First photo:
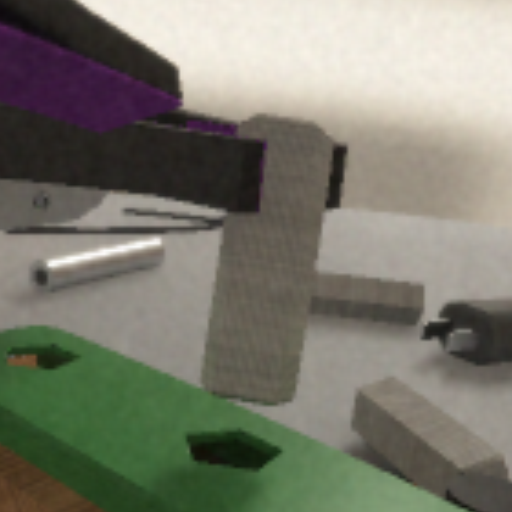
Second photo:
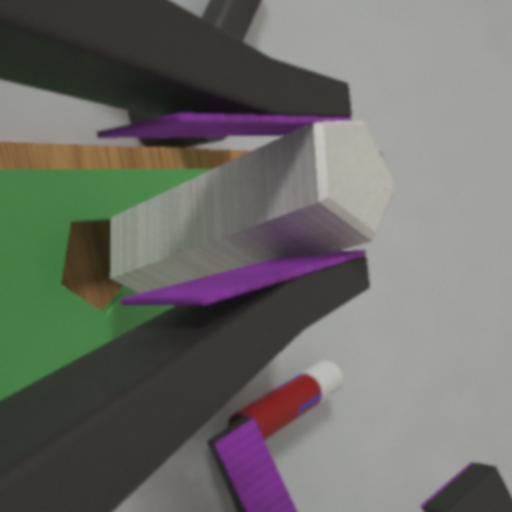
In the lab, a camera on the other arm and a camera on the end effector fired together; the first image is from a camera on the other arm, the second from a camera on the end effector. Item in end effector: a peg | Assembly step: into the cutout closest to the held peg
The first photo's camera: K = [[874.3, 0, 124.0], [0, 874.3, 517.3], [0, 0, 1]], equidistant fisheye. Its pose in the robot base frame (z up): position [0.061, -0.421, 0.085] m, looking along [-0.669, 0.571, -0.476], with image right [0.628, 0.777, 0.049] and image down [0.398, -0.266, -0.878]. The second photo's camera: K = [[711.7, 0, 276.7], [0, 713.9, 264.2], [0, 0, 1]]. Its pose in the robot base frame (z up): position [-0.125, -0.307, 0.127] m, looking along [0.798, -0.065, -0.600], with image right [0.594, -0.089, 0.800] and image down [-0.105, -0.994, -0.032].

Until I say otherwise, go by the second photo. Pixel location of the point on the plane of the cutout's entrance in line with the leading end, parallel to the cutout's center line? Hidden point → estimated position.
(106, 257)
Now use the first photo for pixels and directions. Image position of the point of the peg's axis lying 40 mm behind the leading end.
(279, 175)
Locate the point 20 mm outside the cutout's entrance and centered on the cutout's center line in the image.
(242, 344)
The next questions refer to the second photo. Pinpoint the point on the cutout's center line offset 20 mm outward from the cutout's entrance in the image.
(178, 258)
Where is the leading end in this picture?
(144, 255)
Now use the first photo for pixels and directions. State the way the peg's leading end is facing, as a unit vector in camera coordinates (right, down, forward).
[-0.13, 0.95, 0.29]
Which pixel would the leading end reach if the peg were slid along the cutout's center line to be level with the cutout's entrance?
(239, 449)
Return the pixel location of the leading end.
(245, 396)
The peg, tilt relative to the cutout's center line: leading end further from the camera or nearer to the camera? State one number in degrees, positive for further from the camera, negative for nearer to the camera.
-12.2
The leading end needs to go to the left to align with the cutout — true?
yes
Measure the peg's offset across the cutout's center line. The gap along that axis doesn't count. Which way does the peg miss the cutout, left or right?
right
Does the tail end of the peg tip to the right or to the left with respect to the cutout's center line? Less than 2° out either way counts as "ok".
right
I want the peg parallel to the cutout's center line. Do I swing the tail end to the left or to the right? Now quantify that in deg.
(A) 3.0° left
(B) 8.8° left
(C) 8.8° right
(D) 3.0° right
A
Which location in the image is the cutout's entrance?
(231, 448)
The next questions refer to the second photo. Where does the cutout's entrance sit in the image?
(101, 262)
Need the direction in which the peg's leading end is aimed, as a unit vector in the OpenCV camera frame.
[-0.70, 0.21, 0.68]
